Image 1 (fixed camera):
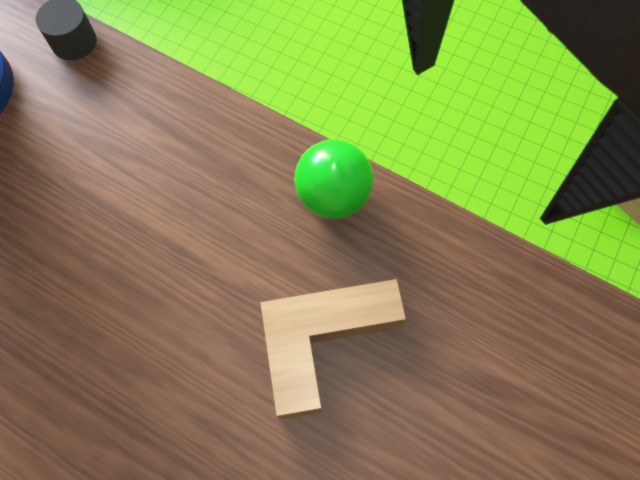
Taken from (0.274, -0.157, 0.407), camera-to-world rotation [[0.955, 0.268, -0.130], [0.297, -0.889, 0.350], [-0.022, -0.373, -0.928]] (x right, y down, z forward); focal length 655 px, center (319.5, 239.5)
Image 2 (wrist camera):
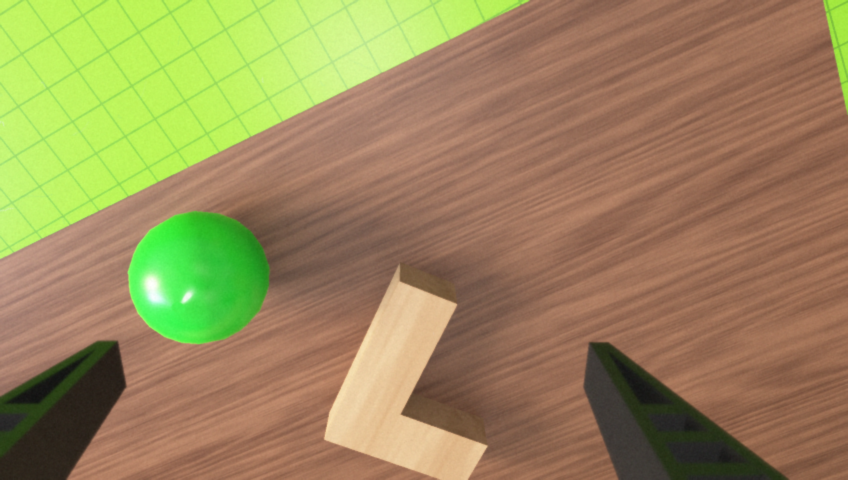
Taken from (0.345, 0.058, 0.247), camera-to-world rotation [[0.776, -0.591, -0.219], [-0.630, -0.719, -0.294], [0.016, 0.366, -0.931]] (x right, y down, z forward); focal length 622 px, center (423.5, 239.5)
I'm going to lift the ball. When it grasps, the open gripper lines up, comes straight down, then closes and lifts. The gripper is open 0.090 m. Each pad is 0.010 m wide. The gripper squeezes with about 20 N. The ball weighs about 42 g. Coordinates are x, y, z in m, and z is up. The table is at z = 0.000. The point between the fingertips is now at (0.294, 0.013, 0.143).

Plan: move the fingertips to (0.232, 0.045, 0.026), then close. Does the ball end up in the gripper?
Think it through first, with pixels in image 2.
Open fingertips: (81, 226) and (322, 228)
Their height above the table: 0.026 m
Way in: clear.
The fingers overlap it by 0.019 m from their tips.
They only catch its edge, so the first finger pushes it aside.
Answer: No

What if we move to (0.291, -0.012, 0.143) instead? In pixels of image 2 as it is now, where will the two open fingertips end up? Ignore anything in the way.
(207, 452) and (640, 452)

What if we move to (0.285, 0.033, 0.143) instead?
(9, 319) and (490, 321)

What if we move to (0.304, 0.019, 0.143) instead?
(132, 311) and (611, 313)

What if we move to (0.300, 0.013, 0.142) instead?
(145, 343) and (611, 345)

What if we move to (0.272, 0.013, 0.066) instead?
(181, 267) and (465, 269)

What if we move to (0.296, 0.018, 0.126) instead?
(146, 300) and (561, 302)

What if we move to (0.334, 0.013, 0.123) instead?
(291, 206) and (717, 209)

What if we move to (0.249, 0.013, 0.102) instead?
(76, 371) and (409, 371)
